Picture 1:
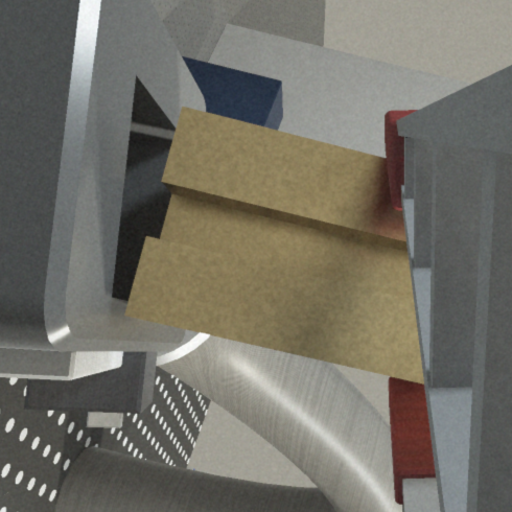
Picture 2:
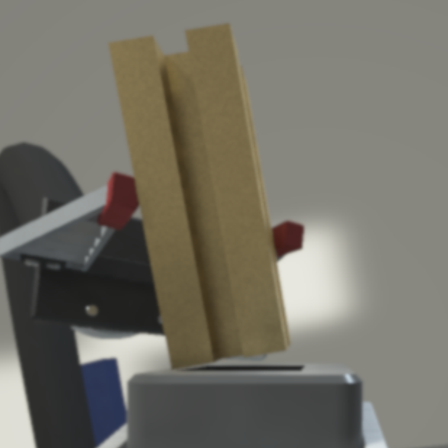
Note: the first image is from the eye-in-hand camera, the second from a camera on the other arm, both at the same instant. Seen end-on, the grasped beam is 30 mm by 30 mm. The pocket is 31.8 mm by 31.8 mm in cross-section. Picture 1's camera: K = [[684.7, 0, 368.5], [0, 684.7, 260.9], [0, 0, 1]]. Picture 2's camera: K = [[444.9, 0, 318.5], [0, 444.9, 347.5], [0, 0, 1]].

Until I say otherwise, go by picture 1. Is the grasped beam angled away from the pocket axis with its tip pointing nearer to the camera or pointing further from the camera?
Nearer

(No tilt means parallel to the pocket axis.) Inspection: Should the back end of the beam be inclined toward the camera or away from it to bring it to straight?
The back end should be inclined 3° toward the camera.

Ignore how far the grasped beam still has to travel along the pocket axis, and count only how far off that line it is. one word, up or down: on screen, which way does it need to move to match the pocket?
up

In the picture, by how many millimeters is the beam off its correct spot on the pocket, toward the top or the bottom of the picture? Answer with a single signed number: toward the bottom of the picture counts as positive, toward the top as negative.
+2.8 mm

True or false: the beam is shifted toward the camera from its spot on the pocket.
True

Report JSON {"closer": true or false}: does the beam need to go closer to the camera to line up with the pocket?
{"closer": false}

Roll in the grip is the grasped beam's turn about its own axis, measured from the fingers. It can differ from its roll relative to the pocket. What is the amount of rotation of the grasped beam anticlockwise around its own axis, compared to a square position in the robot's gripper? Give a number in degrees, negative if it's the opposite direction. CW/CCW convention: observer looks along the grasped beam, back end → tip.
-32

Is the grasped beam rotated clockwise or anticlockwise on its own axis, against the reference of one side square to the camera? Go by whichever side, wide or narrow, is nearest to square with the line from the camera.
Clockwise
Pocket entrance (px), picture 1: (155, 207)
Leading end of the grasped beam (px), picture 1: (172, 225)
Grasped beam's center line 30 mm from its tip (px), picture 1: (356, 270)
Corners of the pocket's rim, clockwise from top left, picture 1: (136, 74), (186, 142), (170, 311), (111, 297)
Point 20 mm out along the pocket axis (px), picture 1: (278, 215)
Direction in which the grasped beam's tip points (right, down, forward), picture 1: [-0.97, -0.23, -0.08]
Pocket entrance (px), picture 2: (248, 368)
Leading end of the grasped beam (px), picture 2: (238, 354)
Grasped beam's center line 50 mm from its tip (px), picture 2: (206, 181)
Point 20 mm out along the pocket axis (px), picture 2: (248, 298)
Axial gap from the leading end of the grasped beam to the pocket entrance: 3.7 mm
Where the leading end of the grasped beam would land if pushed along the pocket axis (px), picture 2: (238, 367)
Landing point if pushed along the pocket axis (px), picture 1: (149, 224)

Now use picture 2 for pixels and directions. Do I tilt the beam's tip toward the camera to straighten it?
Yes.

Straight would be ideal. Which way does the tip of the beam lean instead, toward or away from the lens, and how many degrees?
Away from the lens, 3°

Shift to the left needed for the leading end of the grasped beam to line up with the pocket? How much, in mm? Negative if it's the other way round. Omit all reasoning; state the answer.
-2.8

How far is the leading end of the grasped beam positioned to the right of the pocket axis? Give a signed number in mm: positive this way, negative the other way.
-2.8
